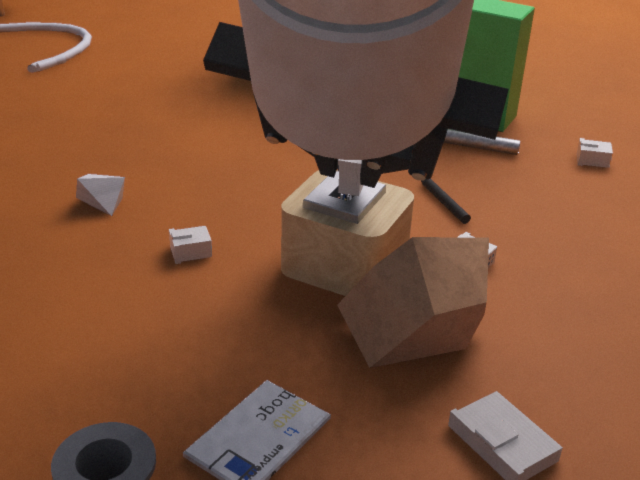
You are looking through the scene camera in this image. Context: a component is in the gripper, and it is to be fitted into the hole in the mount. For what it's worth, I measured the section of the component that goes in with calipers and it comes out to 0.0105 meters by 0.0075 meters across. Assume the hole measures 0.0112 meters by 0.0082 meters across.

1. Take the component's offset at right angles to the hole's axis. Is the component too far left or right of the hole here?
right
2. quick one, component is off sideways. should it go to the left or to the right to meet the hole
to the left
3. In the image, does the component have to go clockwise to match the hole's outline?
Yes.
